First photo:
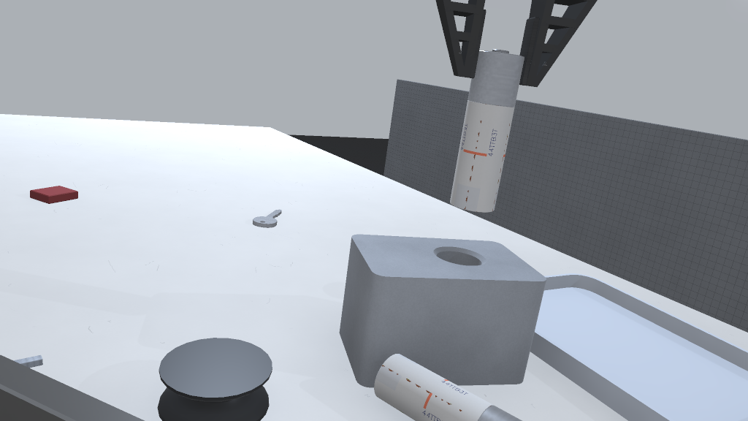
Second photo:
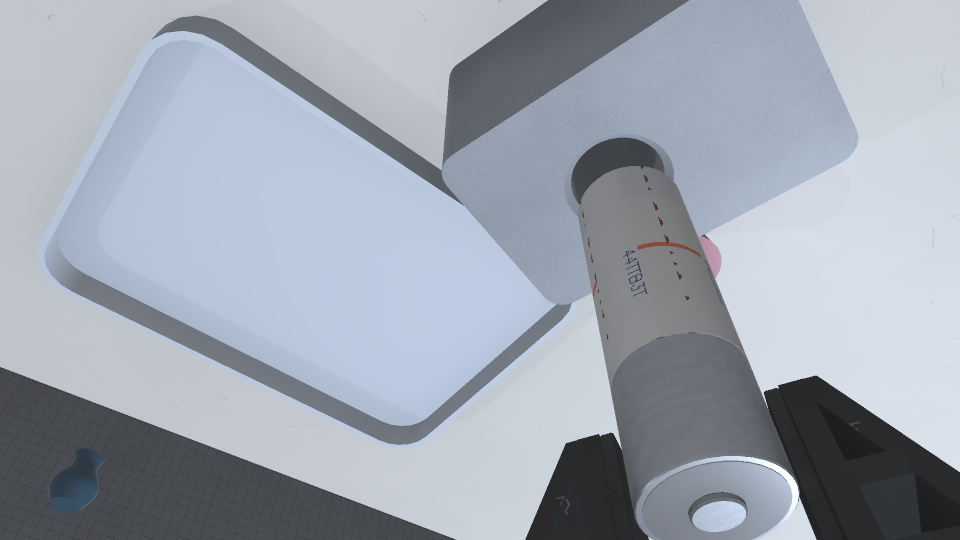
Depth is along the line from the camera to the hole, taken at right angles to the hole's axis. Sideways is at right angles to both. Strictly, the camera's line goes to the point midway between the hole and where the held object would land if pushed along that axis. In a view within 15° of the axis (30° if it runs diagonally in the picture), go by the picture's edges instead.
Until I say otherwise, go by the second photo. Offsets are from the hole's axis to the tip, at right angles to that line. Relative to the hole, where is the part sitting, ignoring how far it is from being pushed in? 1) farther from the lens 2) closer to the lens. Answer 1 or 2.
2
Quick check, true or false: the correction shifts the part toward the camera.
False
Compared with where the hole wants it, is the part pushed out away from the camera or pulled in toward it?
Pulled in
